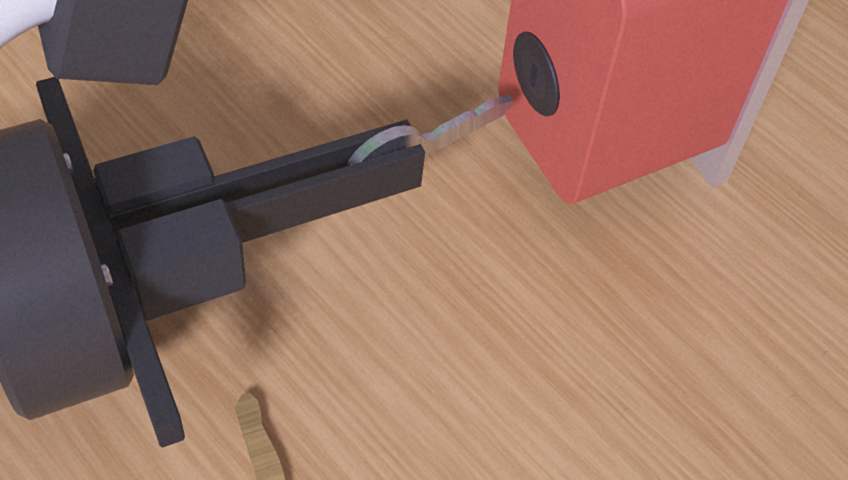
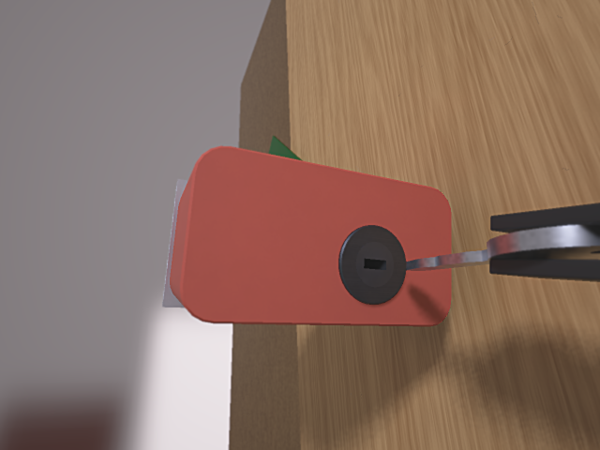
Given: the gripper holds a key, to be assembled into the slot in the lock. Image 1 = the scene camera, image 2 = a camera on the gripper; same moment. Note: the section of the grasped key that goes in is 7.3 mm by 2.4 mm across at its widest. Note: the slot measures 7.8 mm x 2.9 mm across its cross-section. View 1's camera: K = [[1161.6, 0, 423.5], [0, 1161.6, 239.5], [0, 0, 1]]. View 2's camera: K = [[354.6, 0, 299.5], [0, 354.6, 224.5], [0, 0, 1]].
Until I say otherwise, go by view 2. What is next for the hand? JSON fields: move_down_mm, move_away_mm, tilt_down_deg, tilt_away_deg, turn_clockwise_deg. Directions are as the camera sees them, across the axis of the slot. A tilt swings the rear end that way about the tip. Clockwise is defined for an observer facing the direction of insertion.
{"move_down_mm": -0.7, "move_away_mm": -7.3, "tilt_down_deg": 5, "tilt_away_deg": -5, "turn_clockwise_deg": 0}
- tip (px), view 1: [510, 100]
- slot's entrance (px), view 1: [533, 75]
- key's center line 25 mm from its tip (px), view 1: [431, 140]
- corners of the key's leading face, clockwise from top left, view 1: [507, 94], [512, 100], [512, 105], [507, 99]
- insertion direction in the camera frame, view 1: [0.90, -0.35, 0.28]
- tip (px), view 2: [409, 266]
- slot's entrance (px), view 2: [375, 264]
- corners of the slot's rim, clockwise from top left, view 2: [364, 258], [386, 260], [385, 270], [363, 268]
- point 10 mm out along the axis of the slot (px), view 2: [396, 264]
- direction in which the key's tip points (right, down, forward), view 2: [-0.46, 0.19, 0.86]
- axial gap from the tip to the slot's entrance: 6.2 mm
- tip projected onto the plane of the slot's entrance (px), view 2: [395, 266]
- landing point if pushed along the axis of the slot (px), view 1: [530, 92]
